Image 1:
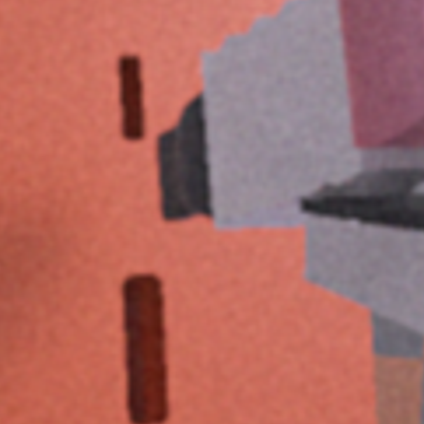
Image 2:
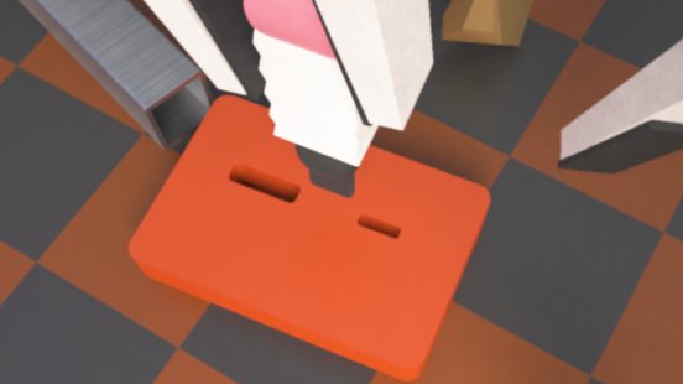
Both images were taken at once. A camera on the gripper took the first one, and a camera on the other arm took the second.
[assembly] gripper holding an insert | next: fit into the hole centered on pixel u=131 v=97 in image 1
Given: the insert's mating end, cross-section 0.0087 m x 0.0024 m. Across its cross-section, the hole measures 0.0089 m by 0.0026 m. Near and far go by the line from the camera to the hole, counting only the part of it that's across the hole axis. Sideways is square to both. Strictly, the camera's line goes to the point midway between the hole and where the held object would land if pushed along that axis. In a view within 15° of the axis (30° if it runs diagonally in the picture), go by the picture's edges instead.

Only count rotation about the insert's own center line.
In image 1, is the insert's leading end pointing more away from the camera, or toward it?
away
